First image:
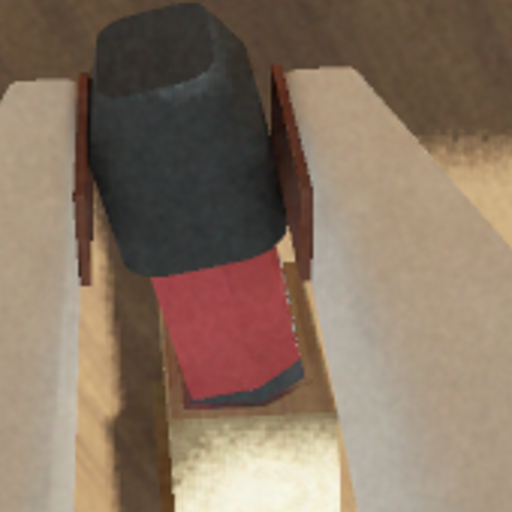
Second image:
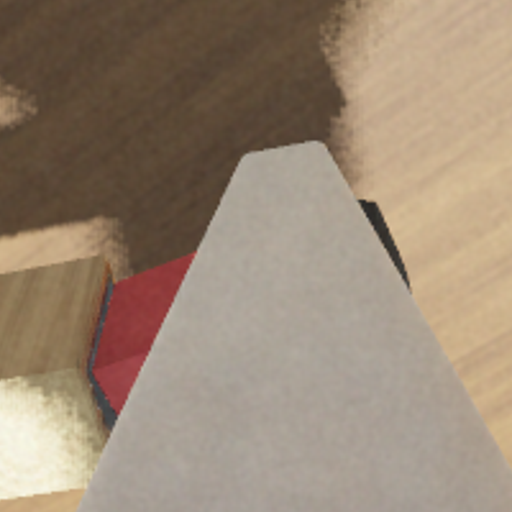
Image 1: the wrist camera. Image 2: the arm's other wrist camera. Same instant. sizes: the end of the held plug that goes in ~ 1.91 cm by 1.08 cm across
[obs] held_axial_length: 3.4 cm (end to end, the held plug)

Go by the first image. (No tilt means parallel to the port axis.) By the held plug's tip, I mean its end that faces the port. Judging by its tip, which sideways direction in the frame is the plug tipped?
Right
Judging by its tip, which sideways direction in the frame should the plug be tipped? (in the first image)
Left
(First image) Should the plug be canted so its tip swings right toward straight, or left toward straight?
Left
